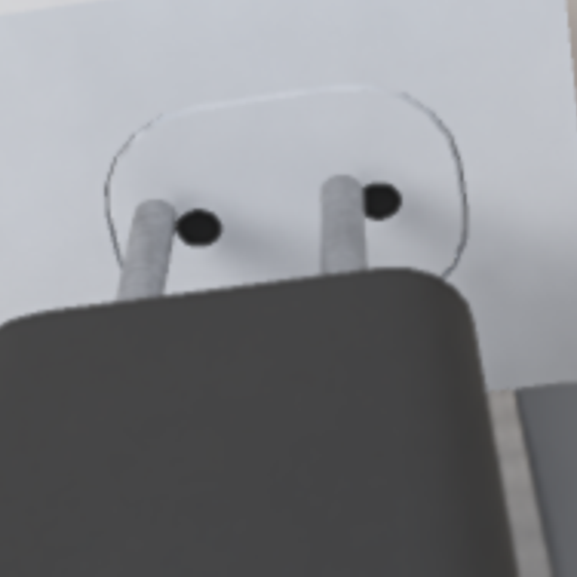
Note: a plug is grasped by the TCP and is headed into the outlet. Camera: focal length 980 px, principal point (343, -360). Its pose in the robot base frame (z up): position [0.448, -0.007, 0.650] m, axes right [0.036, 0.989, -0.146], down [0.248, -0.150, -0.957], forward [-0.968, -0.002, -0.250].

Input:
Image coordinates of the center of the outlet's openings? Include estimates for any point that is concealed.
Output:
(288, 214)

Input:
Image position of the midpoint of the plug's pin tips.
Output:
(248, 200)

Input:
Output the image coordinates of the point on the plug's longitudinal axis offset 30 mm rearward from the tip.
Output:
(221, 532)

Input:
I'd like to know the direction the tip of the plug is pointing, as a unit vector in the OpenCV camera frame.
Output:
[-0.03, -0.24, 0.97]

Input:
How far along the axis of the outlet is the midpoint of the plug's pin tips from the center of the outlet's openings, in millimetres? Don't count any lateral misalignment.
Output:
1.7 mm

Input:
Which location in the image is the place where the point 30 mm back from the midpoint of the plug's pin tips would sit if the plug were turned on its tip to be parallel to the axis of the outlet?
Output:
(224, 534)

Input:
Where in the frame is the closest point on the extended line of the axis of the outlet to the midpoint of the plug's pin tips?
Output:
(288, 228)

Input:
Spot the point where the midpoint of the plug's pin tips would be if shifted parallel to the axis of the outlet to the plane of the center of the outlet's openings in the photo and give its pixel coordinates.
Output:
(249, 187)

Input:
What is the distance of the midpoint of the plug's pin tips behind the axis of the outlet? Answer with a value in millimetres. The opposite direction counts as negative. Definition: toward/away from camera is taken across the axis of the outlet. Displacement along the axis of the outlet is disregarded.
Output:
-3.4

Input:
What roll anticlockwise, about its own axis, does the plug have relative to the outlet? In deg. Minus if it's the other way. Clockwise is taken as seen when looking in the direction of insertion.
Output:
-1.1

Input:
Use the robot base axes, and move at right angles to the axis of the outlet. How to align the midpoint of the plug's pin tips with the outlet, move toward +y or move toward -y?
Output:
+y

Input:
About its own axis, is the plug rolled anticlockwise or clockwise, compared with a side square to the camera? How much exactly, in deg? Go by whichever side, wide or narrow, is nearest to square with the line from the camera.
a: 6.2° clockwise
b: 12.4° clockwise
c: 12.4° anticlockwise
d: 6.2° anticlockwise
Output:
c

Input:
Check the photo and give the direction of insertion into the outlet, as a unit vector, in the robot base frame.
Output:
[-1.00, 0.00, 0.00]

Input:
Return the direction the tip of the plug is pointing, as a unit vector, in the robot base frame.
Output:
[-1.00, 0.01, -0.01]

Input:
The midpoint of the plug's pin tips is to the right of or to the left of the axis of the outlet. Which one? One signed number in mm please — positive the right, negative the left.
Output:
-4.2

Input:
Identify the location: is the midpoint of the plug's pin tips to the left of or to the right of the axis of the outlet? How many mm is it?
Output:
left, 4.2 mm

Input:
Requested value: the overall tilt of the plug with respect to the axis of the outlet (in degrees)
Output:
0.6°
